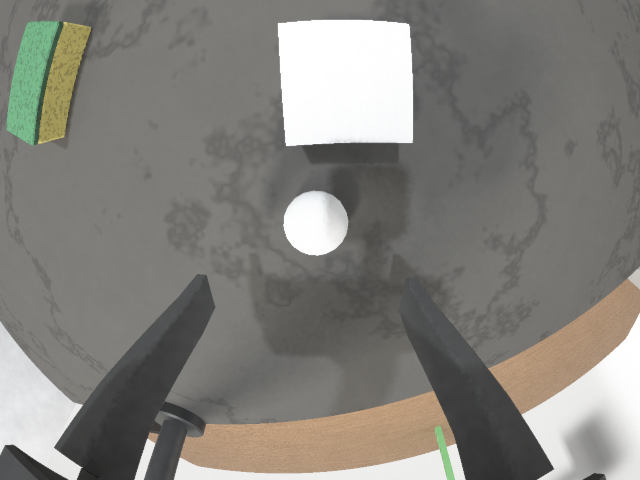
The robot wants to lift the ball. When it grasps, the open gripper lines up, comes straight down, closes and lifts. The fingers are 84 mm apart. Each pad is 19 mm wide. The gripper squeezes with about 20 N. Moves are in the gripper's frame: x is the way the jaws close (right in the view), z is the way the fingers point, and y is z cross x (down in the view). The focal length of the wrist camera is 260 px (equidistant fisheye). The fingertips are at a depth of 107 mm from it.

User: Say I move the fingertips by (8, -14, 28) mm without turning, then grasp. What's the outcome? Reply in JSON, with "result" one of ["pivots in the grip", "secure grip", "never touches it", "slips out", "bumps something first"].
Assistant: {"result": "slips out"}

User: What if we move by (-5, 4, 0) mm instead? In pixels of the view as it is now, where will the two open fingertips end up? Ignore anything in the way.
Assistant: (203, 298) and (389, 303)

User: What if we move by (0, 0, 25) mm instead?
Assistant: (227, 263) and (389, 265)

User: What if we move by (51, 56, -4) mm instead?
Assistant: (323, 377) and (461, 365)
